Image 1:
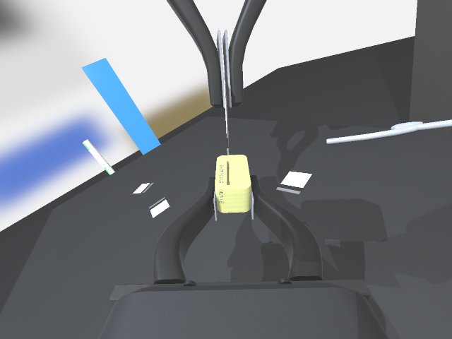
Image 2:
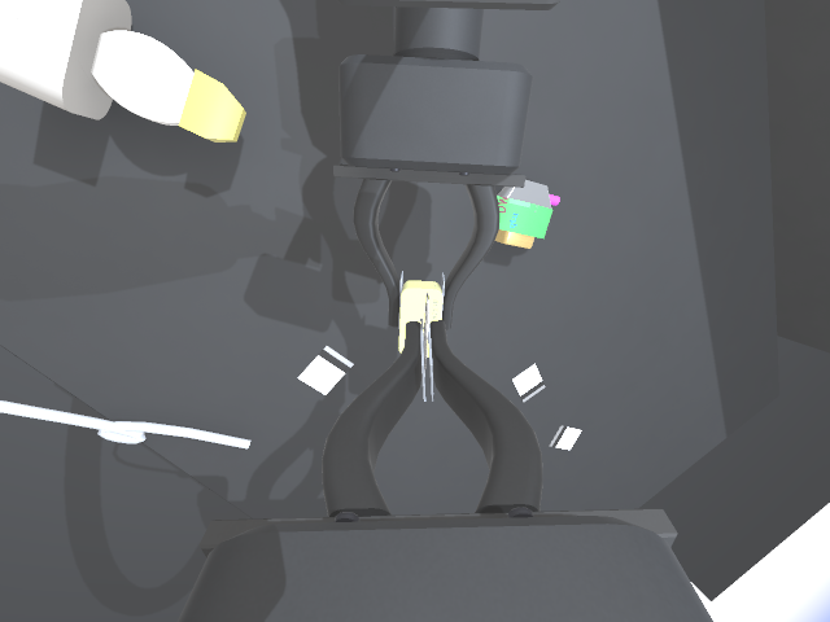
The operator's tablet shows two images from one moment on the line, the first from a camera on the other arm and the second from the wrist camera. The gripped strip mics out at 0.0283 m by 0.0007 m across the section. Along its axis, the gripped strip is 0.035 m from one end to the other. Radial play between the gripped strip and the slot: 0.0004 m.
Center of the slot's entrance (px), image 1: (228, 171)
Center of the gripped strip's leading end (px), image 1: (227, 142)
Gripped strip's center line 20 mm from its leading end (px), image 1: (226, 108)
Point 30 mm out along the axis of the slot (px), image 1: (225, 132)
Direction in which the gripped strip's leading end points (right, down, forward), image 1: [0.05, 0.82, 0.57]
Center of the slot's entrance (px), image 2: (425, 320)
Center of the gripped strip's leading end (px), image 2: (425, 320)
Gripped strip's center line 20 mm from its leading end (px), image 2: (426, 334)
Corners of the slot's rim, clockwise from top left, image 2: (426, 296), (428, 296), (425, 344), (423, 344)
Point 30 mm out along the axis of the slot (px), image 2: (426, 339)
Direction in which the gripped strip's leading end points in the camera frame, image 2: [0.01, -0.28, 0.96]
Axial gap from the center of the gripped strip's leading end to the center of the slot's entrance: 27.4 mm
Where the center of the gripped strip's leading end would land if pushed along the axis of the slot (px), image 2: (424, 305)
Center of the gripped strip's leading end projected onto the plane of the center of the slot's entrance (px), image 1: (229, 179)
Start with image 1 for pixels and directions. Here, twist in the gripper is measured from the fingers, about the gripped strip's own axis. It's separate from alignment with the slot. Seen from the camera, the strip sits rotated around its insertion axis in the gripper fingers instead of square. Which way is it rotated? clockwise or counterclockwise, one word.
clockwise
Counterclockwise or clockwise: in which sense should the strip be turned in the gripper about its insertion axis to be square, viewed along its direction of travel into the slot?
Counterclockwise
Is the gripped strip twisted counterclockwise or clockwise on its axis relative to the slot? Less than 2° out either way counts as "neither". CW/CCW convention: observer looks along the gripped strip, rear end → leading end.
neither
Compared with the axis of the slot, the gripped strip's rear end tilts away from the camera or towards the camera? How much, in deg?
0°
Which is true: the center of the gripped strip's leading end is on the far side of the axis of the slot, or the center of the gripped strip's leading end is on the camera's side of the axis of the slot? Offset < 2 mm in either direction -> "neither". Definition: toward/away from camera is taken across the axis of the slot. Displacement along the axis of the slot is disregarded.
Camera's side
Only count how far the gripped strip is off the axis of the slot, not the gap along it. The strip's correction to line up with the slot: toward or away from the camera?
Away
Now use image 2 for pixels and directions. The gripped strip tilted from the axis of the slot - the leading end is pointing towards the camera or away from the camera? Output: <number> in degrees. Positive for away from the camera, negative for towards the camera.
0
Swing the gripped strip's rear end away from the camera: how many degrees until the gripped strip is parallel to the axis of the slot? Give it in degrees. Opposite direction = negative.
0
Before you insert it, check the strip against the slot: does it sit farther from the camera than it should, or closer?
Closer
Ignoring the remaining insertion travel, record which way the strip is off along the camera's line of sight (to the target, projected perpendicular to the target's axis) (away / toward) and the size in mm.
Toward, 9.1 mm
